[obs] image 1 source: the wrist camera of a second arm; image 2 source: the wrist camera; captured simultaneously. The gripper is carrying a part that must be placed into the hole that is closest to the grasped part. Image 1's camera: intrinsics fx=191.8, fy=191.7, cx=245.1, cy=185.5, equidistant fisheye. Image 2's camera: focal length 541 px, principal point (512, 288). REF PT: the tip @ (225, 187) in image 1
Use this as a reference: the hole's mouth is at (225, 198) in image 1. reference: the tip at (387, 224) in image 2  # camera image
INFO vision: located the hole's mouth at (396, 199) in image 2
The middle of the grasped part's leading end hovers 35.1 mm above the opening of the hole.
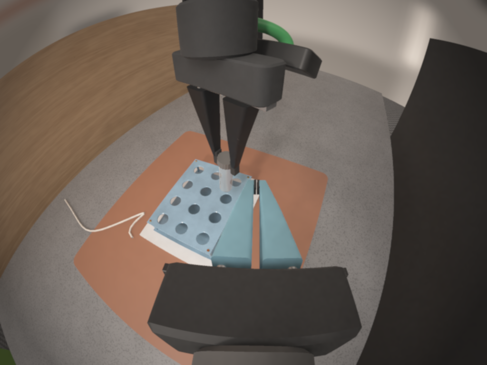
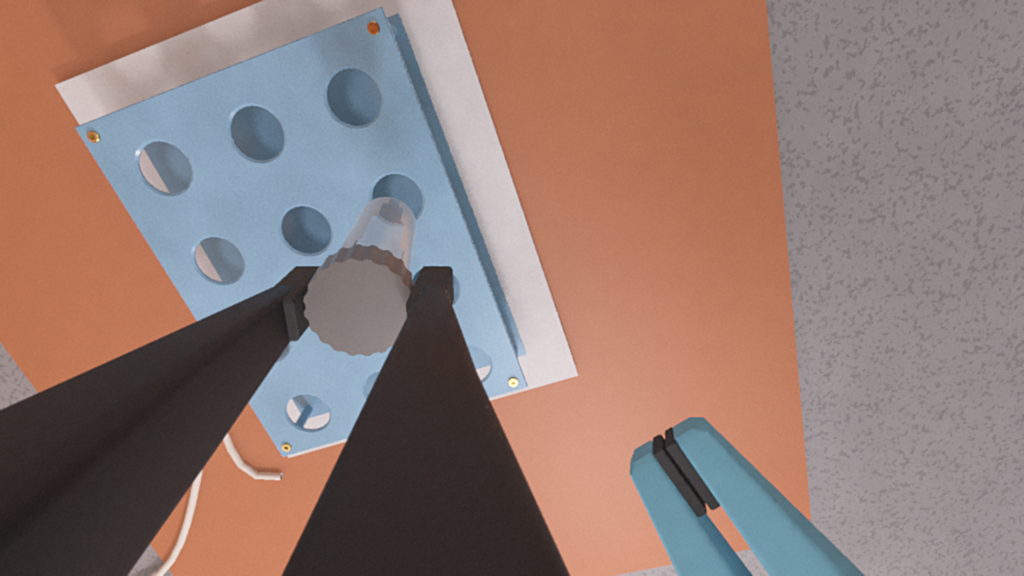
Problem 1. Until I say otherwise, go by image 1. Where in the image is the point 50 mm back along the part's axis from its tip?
(226, 166)
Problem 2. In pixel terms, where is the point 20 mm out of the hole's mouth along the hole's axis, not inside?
(225, 191)
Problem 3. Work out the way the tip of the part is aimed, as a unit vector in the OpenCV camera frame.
[-0.09, 0.56, 0.82]
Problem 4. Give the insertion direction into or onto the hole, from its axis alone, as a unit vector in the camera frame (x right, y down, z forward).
[0.00, 0.63, 0.78]
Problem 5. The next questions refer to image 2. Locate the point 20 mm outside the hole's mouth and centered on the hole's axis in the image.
(386, 212)
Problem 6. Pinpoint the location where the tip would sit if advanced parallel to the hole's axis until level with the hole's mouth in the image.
(406, 199)
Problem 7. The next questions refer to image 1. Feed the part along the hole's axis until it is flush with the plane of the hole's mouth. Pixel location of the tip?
(227, 199)
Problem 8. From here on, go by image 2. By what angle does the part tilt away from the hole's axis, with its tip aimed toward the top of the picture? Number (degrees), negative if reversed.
0
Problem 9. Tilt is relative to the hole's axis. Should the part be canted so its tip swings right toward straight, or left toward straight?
Right
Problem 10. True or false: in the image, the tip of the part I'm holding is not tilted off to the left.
False
